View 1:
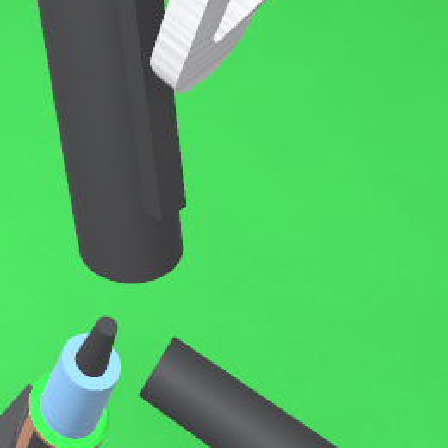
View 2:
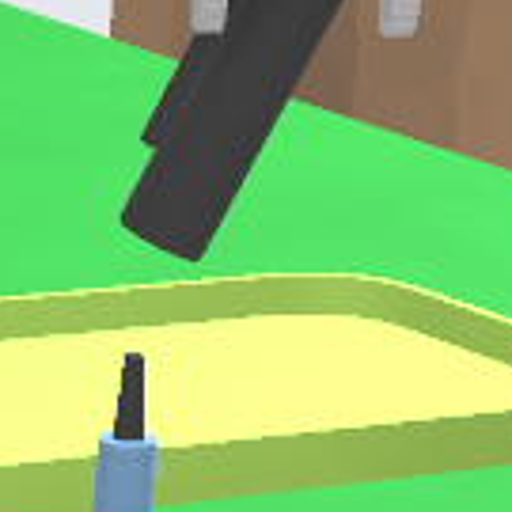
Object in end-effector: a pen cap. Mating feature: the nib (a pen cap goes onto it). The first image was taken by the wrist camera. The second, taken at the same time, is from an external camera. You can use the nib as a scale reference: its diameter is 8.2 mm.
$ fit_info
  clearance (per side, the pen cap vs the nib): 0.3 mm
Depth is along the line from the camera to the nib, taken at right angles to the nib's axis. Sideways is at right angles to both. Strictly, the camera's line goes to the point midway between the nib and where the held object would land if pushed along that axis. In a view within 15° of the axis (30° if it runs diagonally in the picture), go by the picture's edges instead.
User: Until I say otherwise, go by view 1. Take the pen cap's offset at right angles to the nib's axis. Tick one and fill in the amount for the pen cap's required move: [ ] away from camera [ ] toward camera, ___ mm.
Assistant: Toward camera, 2.2 mm
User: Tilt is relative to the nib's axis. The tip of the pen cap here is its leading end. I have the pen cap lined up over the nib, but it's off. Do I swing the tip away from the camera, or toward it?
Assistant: Away from the camera.
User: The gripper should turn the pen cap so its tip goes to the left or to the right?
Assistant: So the tip goes to the left.
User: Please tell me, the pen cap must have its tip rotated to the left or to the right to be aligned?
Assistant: To the left.
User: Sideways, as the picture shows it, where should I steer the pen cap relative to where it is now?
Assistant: Further right
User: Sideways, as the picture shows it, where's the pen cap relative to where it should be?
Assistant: Too far left
